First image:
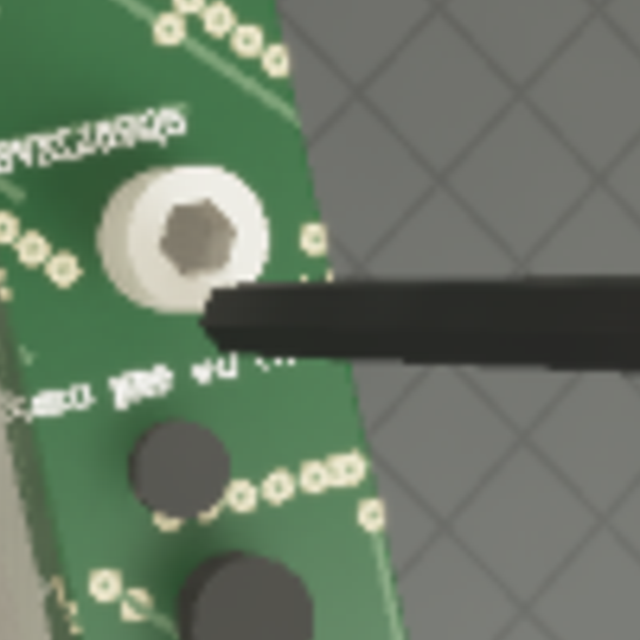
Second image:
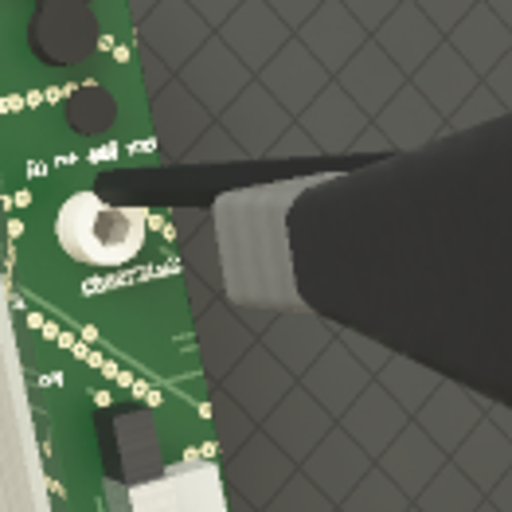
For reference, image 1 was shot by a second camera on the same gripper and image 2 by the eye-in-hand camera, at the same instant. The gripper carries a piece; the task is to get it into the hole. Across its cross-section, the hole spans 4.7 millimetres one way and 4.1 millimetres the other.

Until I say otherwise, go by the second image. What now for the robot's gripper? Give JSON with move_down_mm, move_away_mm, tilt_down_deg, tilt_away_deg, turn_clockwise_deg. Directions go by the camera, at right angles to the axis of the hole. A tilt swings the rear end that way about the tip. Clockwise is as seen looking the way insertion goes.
{"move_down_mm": 4.3, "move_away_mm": 1.1, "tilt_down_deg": -1, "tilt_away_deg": 6, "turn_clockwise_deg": -2}
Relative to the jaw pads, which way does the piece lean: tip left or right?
Right
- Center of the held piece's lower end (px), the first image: (232, 318)
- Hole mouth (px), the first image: (198, 238)
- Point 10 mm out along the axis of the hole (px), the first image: (253, 237)
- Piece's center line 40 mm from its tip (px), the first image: (610, 323)
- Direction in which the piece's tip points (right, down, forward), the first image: [-0.38, 0.01, 0.93]
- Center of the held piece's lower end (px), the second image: (109, 187)
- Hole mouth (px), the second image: (111, 227)
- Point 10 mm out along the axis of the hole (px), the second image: (147, 228)
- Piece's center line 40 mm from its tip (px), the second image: (248, 184)
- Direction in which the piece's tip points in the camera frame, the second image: [-0.19, -0.01, 0.98]
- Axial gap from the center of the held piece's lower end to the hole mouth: 2.5 mm
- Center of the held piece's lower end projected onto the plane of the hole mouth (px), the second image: (100, 187)
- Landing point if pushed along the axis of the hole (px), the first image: (218, 317)
